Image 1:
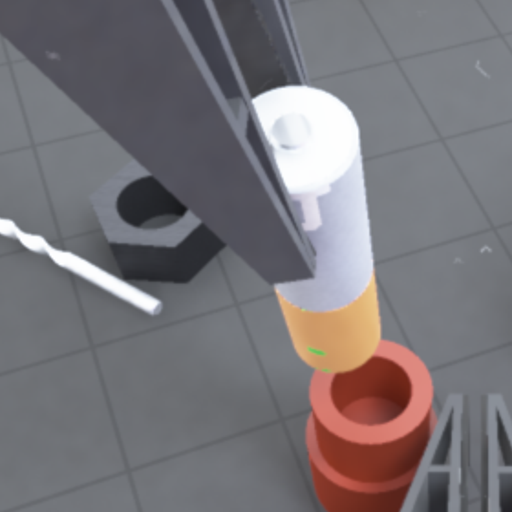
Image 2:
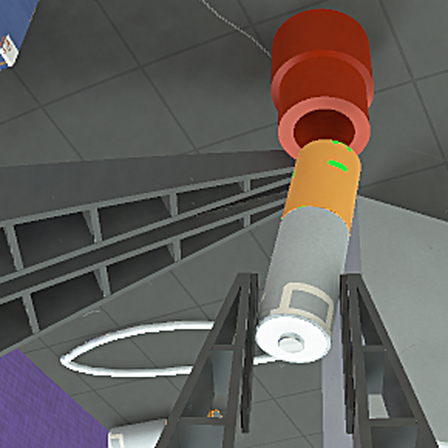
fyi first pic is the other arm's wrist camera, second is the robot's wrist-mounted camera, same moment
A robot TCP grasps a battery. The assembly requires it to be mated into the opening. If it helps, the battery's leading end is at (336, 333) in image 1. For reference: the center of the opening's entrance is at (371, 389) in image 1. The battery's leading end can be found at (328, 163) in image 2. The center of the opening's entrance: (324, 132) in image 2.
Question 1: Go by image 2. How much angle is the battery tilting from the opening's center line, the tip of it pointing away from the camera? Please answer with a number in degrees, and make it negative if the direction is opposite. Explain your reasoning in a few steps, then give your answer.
If it were straight, the battery would be seen about 43° from end-on
It's seen about 41° from end-on
Its rear end leans 43 - 41 = 2° nearer to the camera, so its tip points further from the camera
=> 2
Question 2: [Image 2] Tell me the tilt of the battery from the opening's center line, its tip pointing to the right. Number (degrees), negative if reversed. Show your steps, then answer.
Tip at (328, 163)
50 mm back along its center line: (291, 340)
If it were straight, that would be at (335, 349)
The difference has a component of 43.6 px to the left
At about 5.47 px/mm, that's 43.6 / 5.47 = 8.0 mm
Its rear end leans asin(8.0 / 50) = 9° that way, so its tip points to the right
=> 9
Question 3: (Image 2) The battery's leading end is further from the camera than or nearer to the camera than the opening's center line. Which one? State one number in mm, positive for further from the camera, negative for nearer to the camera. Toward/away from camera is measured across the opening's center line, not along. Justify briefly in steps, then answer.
Image 2: tip at (328, 163), opening at (324, 132)
Image 1: tip at (336, 333), opening at (371, 389)
Let g be the gap along the axis, d the offset away from image 2's camera, and s the offset to the right in image 2
s ≈ 0.8 mm
In image 2 it looks 6.9 mm out along the axis: 0.65 g + 0.76 d = 6.9
In image 1 it looks -5.3 mm across the axis (right is positive): 1.0 d = -5.3
Solving: g = 16.8 mm, d = -5.3 mm
=> -5.3
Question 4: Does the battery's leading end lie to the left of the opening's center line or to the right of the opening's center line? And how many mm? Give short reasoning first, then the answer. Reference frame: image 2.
Tip at (328, 163), opening at (324, 132)
Gap along the axis ≈ 16.8 mm
Pushed straight in, it lands at (326, 115)
Its miss has a component of 3.3 px to the right
Scale that way ≈ 4.24 px/mm
Offset = 3.3 / 4.24 = 0.8 mm
=> right, 0.8 mm
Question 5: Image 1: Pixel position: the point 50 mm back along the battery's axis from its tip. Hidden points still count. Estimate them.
(293, 136)
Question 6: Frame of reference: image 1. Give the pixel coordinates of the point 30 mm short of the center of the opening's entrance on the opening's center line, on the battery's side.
(367, 286)
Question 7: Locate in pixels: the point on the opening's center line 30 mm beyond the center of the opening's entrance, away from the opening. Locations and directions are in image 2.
(327, 223)
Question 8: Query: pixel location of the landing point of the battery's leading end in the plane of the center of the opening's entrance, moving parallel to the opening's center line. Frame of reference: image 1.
(341, 387)
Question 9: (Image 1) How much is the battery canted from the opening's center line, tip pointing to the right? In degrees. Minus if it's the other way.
3
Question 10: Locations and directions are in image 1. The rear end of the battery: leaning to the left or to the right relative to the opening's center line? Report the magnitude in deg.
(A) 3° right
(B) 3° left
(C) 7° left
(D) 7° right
B
